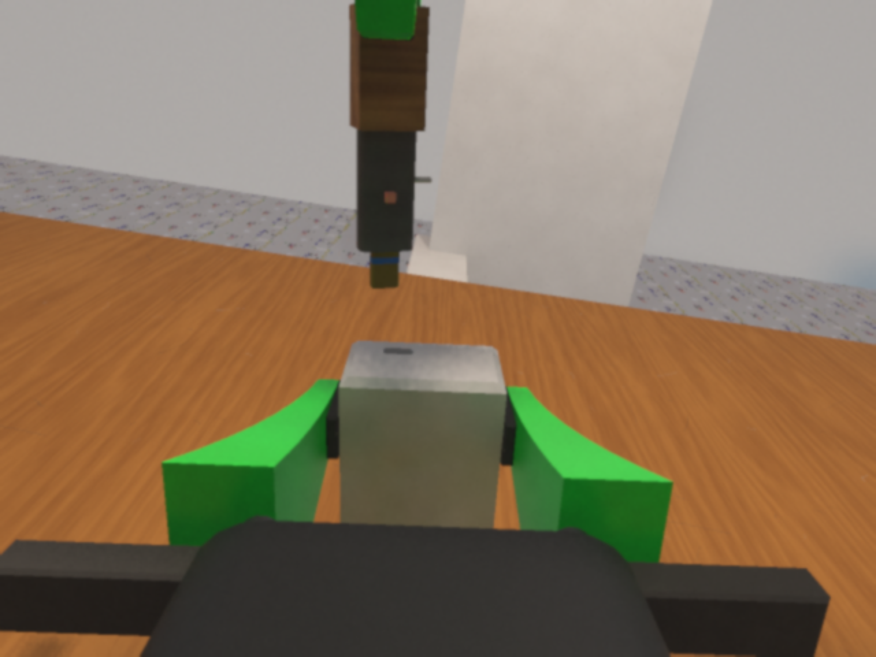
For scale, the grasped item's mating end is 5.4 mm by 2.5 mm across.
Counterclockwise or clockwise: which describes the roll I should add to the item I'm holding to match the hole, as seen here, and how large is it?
Clockwise, 18.0°.
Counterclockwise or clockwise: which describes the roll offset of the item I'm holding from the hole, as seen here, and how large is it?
Counterclockwise, 18.0°.
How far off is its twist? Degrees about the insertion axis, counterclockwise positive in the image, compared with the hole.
+18.0
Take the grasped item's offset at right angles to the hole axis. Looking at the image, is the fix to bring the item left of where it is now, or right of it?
The fix is to bring it right.
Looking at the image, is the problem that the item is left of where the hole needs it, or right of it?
It's left of it.
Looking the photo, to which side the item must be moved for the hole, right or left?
Right
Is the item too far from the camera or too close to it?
Too far from the camera, by 5.8 mm.
